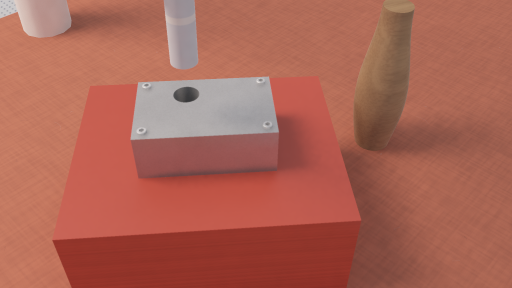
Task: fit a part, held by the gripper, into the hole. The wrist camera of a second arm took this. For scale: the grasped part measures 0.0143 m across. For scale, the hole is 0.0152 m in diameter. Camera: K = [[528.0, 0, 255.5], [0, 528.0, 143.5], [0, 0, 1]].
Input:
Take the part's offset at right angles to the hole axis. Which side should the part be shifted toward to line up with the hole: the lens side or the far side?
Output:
the far side
